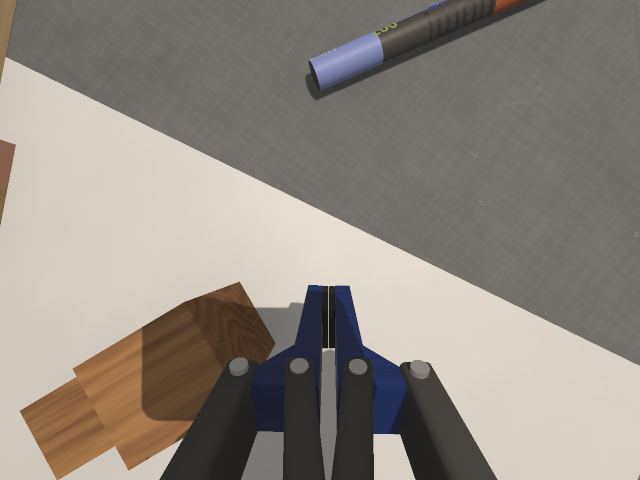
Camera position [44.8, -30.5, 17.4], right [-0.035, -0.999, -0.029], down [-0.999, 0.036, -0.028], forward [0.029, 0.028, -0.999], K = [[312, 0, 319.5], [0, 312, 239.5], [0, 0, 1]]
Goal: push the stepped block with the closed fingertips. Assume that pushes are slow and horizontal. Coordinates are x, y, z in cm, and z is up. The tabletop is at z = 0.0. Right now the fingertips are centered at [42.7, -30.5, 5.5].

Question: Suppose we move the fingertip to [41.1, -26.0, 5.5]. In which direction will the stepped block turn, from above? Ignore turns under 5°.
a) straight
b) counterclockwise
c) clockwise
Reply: a

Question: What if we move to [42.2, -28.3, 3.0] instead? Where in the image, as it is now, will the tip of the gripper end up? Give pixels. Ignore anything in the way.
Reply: [282, 306]

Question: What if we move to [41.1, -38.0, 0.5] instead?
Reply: [471, 313]
